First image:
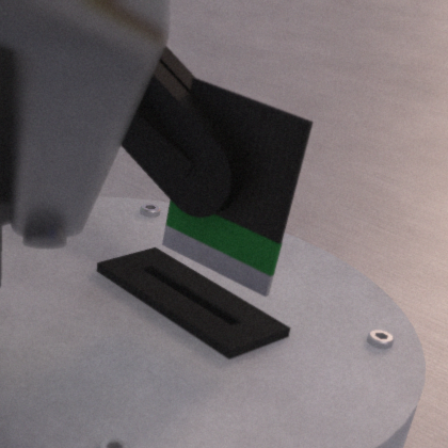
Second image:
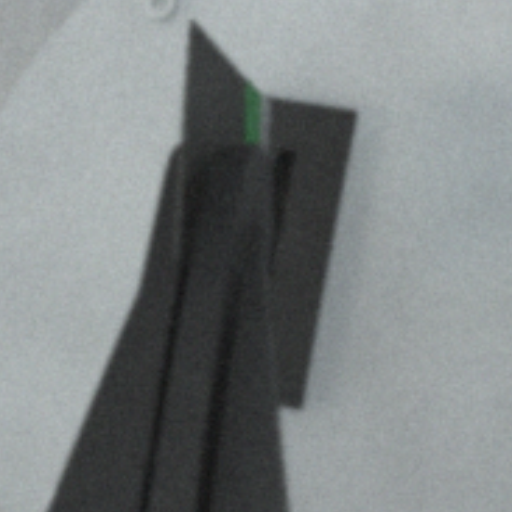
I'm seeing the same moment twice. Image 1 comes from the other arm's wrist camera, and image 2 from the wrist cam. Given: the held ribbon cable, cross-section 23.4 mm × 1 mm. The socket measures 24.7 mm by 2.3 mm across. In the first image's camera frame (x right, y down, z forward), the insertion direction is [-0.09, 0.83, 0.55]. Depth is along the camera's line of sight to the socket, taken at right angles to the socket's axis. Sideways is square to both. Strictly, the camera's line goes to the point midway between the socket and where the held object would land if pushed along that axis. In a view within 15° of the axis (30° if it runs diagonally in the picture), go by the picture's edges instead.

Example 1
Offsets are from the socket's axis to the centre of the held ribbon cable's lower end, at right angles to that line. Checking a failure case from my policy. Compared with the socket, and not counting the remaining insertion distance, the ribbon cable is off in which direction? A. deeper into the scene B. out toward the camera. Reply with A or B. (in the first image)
B
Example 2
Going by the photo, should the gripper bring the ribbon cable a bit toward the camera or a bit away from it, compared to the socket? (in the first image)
A bit away from the camera, 3.3 mm.
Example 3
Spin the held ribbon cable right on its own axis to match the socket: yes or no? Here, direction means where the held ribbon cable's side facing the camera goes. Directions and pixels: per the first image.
no
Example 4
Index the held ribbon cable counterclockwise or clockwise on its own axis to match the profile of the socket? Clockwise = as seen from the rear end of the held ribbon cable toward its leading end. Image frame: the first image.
clockwise
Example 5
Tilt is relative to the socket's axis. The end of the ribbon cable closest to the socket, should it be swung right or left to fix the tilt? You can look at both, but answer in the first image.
It should be swung right.
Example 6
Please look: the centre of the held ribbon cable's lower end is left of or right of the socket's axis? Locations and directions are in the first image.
right
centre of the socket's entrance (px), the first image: x=189, y=293
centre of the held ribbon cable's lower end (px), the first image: x=213, y=269
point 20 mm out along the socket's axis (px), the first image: x=204, y=192
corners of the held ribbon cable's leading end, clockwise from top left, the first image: x=162, y=244, x=165, y=243, x=268, y=295, x=265, y=297
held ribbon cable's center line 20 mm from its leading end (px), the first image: x=236, y=162
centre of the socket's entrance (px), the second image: x=267, y=248
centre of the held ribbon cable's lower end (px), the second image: x=261, y=199
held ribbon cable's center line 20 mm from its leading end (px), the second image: x=213, y=160
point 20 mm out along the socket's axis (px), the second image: x=225, y=225
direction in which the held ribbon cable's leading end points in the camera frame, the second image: [0.03, 0.20, 0.98]
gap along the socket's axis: 7.3 mm
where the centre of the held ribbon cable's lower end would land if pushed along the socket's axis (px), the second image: x=275, y=208
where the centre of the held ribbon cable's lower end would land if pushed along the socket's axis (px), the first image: x=207, y=304
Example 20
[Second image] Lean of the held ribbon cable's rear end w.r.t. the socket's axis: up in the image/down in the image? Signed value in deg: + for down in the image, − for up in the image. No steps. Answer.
-2
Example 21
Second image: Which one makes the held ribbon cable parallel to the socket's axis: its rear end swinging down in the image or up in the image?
down
